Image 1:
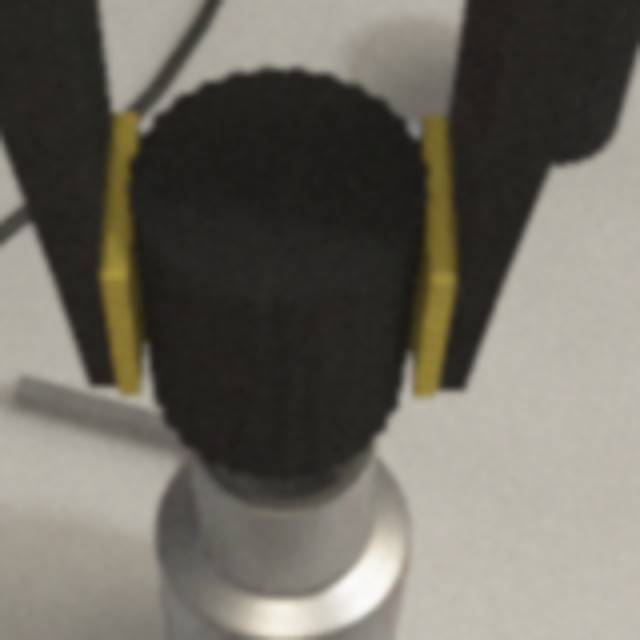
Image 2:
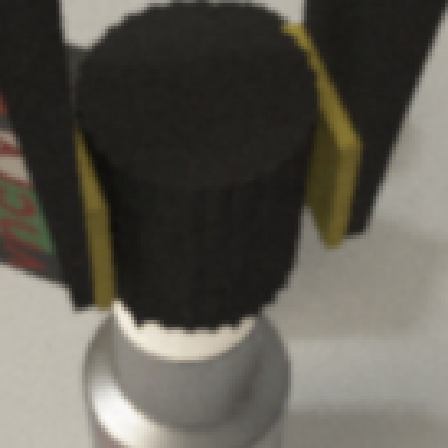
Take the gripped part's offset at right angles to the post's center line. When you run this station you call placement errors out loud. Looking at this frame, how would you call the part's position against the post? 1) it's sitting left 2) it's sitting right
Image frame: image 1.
1
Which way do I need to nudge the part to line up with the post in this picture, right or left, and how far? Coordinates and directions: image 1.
Right, 0.9 mm
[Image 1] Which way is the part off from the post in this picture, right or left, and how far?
Left, 0.9 mm
